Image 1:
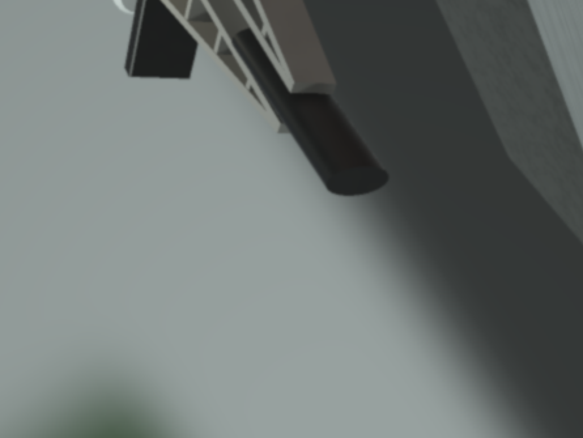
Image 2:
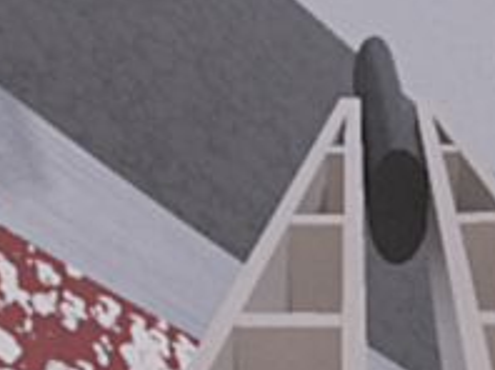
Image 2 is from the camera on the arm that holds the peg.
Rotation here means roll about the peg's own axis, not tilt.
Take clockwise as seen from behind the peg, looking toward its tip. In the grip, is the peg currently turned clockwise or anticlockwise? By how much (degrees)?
0°

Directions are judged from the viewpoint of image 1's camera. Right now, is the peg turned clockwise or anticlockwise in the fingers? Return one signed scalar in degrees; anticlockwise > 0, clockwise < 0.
0

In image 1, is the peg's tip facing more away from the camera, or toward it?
Toward

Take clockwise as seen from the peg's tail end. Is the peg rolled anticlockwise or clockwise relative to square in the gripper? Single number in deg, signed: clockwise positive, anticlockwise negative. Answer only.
0
